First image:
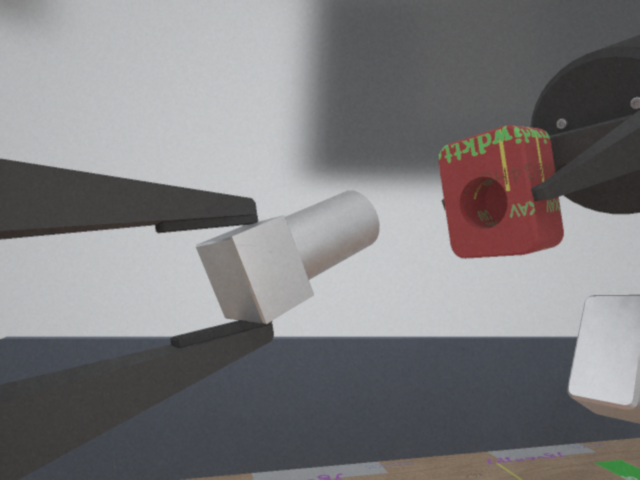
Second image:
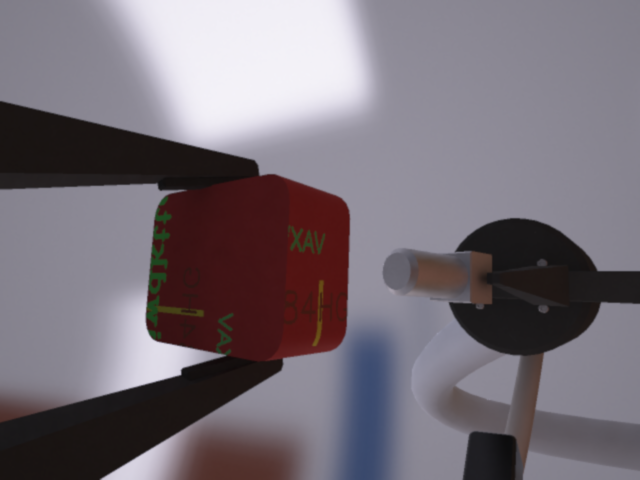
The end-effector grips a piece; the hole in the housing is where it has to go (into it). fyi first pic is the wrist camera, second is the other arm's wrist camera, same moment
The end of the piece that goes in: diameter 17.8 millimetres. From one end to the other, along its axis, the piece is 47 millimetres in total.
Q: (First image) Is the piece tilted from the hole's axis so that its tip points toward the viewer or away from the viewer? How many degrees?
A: Away, 2°

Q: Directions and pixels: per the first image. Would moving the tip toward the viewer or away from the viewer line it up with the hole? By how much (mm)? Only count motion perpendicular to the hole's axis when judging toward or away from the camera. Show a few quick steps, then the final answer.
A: The first image: tip at (360, 216), hole at (482, 203)
The second image: tip at (396, 271), hole at (283, 270)
Let g be the gap along the axis, d the offset away from the first image's camera, and s the offset downward in the first image
s ≈ 0.6 mm
In the first image it looks 34.3 mm out along the axis: 0.52 g + 0.85 d = 34.3
In the second image it looks 41.4 mm out along the axis: 0.69 g - 0.1 d + 0.72 s = 41.4
Solving: g = 59.9 mm, d = 3.7 mm
Answer: Toward, 3.7 mm

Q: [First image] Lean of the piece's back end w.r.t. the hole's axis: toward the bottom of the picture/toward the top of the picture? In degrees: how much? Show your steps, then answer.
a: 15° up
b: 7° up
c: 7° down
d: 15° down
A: Tip at (360, 216)
30 mm back along its center line: (283, 254)
If it were straight, that would be at (275, 225)
The difference has a component of 29.9 px toward the bottom of the picture
At about 3.88 px/mm, that's 29.9 / 3.88 = 7.7 mm
Its back end leans asin(7.7 / 30) = 15° that way, so its tip points toward the top of the picture
Answer: d
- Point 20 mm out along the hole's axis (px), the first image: (450, 206)
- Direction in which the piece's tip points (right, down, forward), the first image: [0.72, -0.35, 0.60]
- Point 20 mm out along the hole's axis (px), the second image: (329, 274)
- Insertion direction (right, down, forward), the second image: [-0.61, -0.12, -0.78]
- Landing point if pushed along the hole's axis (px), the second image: (284, 256)
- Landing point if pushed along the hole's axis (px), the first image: (474, 205)

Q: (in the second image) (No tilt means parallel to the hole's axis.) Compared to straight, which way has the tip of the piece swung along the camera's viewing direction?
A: Away from the camera

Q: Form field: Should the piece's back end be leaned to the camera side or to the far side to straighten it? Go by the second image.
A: The back end should be leaned 15° to the far side.
